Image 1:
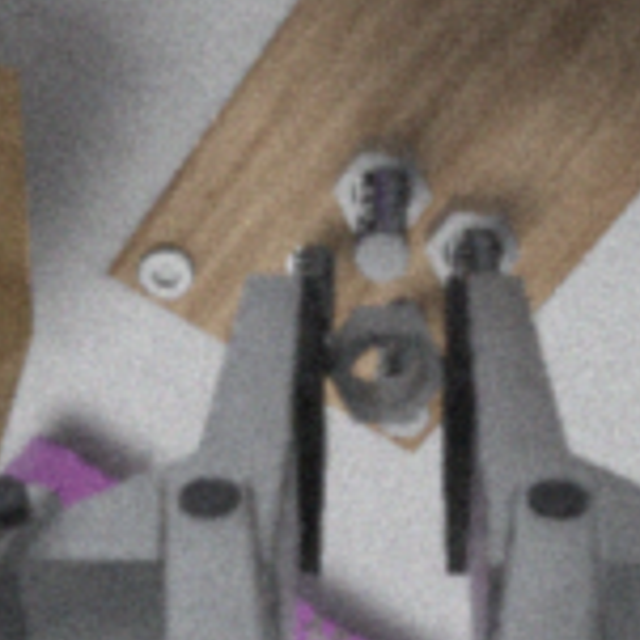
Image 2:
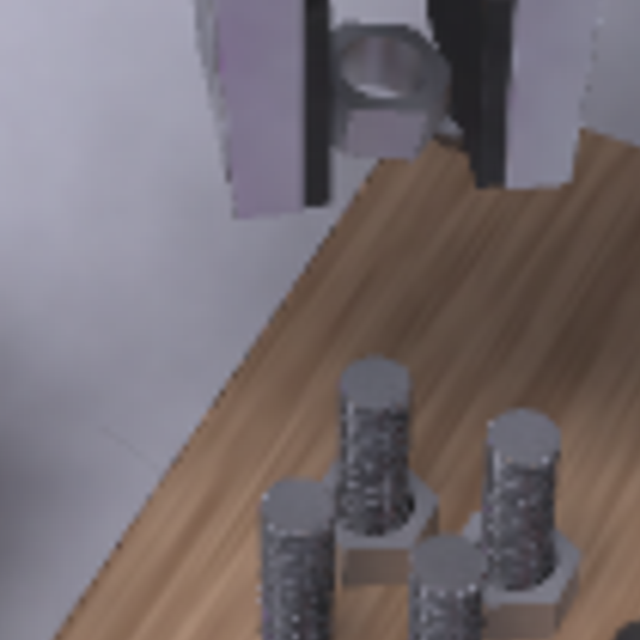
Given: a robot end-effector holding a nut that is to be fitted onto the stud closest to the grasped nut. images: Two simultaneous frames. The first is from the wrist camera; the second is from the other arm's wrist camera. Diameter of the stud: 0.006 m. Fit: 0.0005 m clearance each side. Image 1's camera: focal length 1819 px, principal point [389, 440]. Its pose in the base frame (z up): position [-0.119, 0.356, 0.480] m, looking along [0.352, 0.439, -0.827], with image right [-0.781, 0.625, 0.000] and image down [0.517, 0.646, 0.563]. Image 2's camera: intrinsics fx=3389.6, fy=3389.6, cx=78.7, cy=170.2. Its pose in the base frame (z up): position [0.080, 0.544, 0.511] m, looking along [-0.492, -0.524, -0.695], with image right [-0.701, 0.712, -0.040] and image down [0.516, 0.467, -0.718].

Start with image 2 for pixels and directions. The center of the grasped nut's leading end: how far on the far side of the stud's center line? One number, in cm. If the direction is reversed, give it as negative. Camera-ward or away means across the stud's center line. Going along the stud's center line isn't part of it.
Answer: 0.4
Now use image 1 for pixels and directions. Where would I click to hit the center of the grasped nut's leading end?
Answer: [380, 349]
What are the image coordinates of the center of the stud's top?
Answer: [382, 258]
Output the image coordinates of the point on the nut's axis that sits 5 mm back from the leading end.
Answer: [388, 378]
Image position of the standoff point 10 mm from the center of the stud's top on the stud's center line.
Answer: [381, 306]
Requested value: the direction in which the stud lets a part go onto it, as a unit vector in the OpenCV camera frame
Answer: [0.00, -0.56, 0.83]
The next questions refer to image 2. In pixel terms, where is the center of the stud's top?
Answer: [375, 382]
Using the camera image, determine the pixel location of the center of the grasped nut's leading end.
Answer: [372, 116]
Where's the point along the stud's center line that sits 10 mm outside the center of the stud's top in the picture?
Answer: [378, 294]
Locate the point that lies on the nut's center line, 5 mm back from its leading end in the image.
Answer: [383, 67]
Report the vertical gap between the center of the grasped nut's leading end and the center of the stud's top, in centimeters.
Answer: 2.5
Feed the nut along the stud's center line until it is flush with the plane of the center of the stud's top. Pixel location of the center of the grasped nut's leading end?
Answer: [366, 344]
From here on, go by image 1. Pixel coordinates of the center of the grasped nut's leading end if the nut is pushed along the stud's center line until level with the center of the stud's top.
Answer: [381, 223]
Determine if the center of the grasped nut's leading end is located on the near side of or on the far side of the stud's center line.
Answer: near side
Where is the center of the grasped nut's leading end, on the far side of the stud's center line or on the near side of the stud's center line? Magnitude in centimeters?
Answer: 0.4 cm to the near side
